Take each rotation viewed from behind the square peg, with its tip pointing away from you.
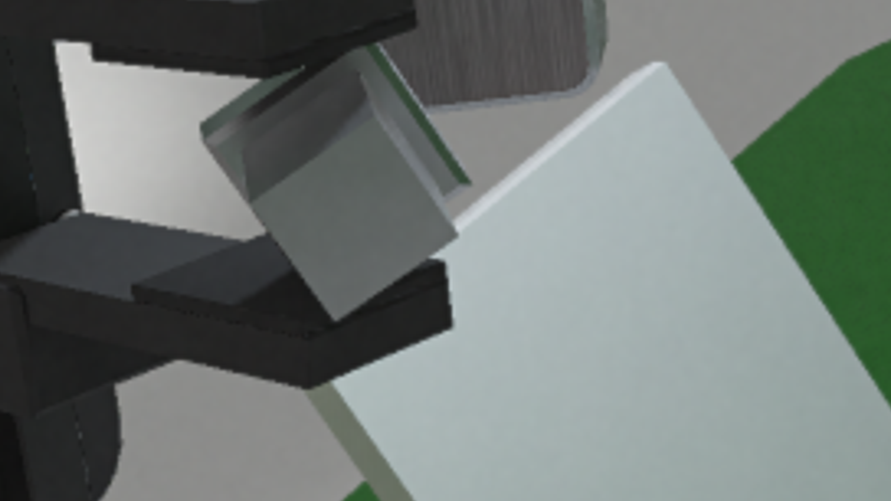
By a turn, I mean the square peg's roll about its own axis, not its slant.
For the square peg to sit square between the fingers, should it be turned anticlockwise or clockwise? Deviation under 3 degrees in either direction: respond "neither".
Anticlockwise
